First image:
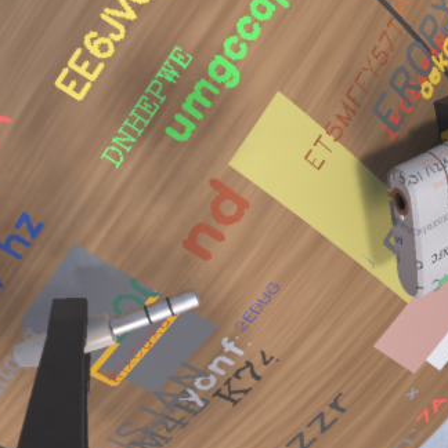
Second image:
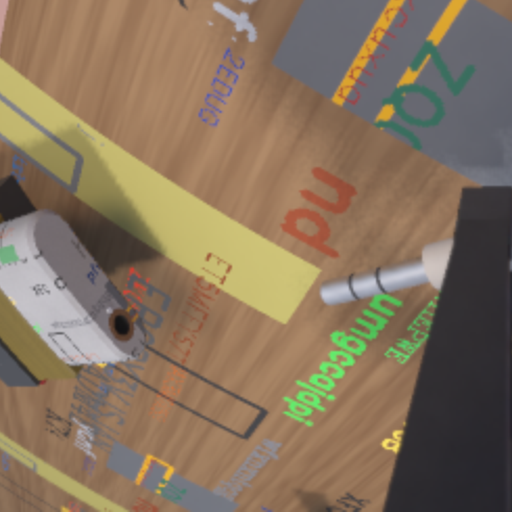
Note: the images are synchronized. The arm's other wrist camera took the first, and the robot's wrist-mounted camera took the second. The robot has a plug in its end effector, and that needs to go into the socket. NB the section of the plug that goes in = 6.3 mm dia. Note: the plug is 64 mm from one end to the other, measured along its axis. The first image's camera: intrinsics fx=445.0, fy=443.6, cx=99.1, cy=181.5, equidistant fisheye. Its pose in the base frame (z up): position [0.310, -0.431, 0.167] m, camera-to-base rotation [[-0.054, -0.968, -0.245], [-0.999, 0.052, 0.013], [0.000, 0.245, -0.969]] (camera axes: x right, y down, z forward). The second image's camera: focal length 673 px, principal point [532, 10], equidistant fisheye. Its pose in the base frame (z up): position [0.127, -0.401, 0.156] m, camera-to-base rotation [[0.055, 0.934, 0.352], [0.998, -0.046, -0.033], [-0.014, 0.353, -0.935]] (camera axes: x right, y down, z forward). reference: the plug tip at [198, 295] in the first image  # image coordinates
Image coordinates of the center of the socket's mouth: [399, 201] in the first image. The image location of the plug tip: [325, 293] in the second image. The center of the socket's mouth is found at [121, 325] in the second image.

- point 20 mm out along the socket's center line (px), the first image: [355, 223]
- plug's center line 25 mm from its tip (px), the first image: [125, 322]
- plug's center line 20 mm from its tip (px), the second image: [395, 276]
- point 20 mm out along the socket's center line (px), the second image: [163, 318]
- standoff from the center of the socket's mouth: 7.9 cm
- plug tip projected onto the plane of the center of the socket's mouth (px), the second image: [117, 330]
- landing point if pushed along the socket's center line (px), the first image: [404, 203]
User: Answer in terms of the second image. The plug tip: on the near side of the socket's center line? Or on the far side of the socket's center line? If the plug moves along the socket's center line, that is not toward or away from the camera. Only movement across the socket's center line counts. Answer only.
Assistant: near side
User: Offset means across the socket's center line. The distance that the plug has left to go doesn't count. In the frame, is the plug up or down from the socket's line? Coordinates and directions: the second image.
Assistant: It's down from the line in the frame.
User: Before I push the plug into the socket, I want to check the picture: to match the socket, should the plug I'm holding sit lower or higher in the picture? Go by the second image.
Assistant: higher
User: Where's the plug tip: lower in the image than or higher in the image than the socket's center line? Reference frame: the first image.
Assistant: lower
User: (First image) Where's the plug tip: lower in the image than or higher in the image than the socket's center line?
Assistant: lower
